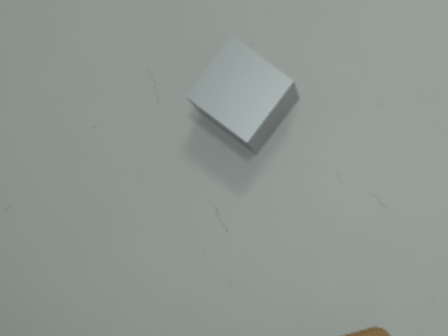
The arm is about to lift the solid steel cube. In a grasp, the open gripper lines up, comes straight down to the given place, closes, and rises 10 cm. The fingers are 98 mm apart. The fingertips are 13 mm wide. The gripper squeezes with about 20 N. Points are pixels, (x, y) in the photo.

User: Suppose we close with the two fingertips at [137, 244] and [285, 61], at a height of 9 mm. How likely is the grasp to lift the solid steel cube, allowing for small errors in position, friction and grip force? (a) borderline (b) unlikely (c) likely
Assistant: c
